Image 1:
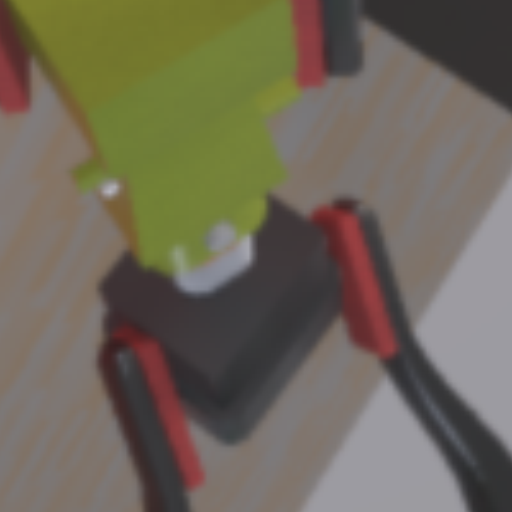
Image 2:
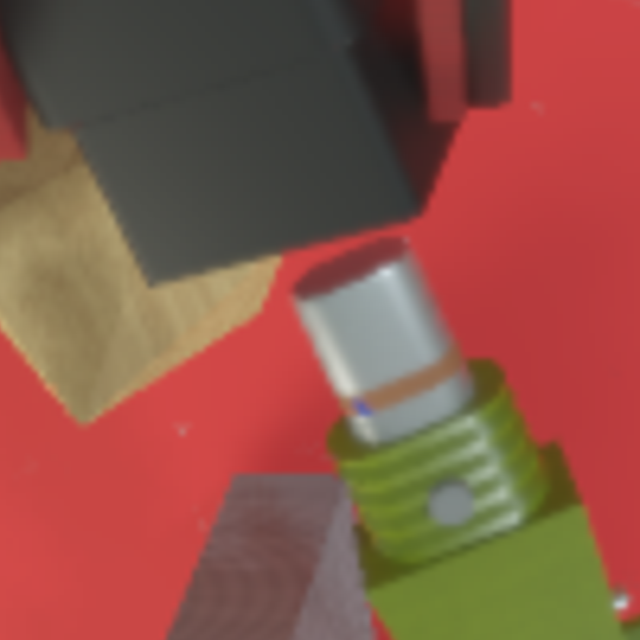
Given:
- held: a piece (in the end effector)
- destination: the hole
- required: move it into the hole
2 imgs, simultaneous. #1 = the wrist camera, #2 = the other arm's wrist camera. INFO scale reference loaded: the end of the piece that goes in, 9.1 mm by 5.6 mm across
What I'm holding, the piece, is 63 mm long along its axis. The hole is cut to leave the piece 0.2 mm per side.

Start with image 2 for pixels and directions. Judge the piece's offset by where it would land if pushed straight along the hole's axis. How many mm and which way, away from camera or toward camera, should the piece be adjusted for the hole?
2.0 mm away from the camera.

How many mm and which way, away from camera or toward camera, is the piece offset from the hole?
2.0 mm toward the camera.
